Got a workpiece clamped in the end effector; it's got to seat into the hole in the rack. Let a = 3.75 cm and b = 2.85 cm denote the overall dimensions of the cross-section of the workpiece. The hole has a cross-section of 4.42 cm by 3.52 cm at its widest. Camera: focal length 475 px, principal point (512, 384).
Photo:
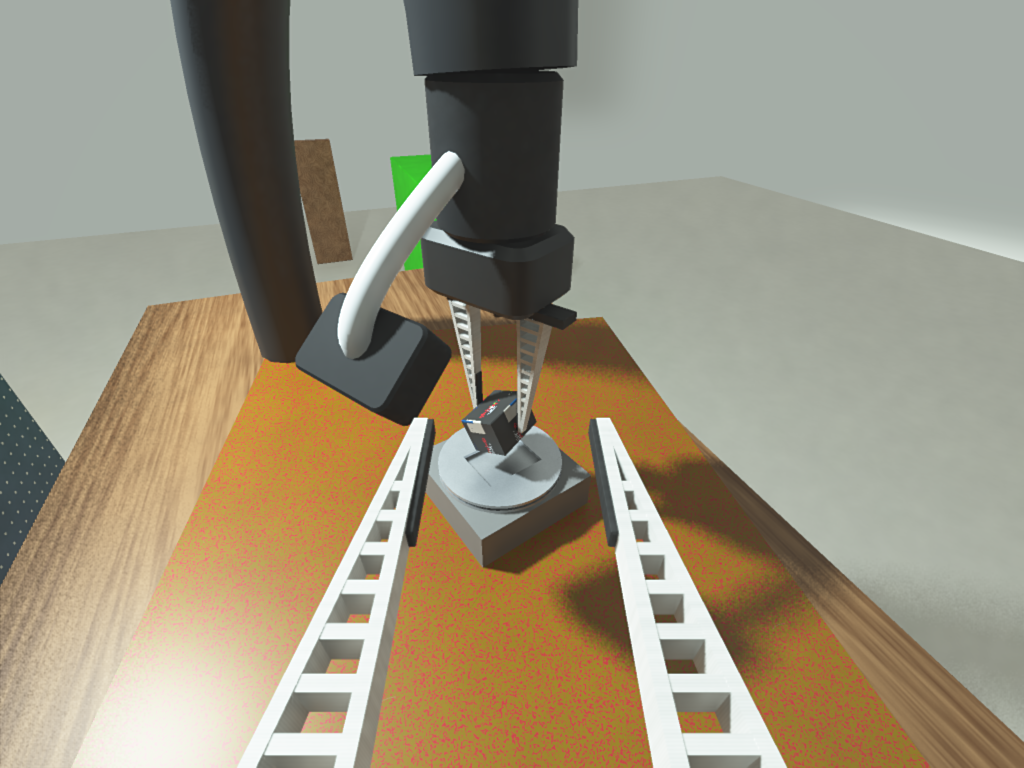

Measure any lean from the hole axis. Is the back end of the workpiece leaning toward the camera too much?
No
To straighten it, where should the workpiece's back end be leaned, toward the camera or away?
It should be leaned toward the camera.
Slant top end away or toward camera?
toward
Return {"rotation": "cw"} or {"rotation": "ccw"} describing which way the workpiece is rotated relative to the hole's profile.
{"rotation": "ccw"}
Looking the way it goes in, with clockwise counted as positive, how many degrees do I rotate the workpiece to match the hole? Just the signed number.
+17
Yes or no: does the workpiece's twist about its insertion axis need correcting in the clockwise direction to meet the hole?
Yes
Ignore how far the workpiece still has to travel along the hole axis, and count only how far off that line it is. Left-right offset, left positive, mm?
-3.2 mm
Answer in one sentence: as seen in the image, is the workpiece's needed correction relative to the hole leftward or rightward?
Its needed correction is leftward.
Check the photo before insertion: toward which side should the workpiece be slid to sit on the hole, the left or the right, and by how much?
The left, 3.2 mm
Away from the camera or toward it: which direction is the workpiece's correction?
Toward the camera.
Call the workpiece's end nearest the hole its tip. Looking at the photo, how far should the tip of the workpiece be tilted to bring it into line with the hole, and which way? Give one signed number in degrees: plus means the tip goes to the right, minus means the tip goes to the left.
-21°
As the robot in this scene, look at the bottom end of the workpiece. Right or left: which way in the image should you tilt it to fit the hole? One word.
left
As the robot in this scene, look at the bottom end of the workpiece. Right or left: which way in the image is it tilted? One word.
right
